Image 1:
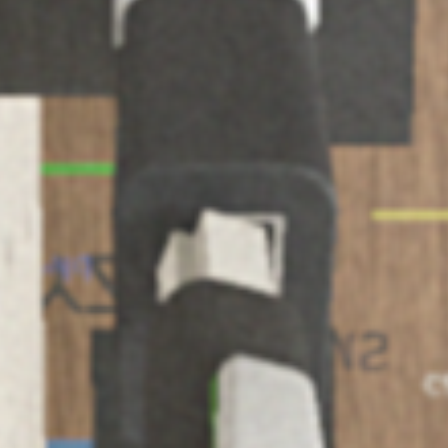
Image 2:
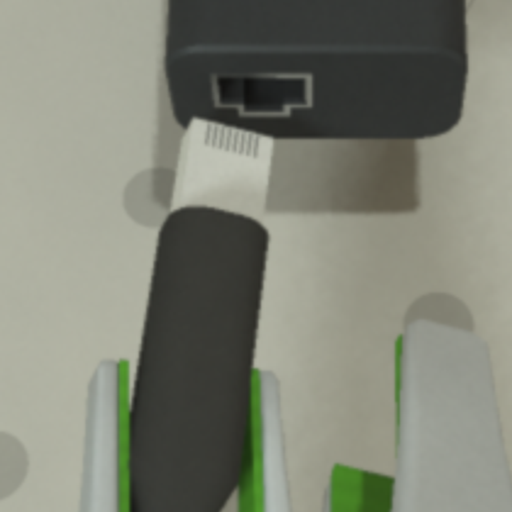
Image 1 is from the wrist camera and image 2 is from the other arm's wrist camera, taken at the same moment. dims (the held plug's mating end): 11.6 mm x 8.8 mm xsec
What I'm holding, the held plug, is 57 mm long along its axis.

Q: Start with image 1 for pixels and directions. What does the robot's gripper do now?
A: Tilt the held plug's rear end 5° farther from the camera, pivoting on its tip. Roll it 19° counterclockwise, as seen from its rear end. Move the held plug 3 mm right and 5 mm farther from the camera. Then slide it straight in.
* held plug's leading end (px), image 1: (215, 263)
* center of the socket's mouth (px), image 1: (240, 268)
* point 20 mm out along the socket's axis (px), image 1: (247, 383)
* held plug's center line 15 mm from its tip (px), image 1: (222, 340)
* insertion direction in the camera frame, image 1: [-0.02, -0.60, 0.80]
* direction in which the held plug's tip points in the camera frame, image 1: [-0.04, -0.52, 0.85]
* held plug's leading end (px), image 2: (227, 137)
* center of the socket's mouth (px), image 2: (262, 90)
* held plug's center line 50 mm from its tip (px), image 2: (178, 476)
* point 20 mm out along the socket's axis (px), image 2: (259, 217)
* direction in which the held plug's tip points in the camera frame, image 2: [0.08, -0.89, 0.44]
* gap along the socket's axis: 6 mm
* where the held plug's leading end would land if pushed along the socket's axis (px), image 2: (229, 101)
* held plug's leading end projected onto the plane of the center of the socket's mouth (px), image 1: (214, 232)
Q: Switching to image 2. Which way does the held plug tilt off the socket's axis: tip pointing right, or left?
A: right
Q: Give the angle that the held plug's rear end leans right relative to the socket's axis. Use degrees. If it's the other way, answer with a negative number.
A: -5
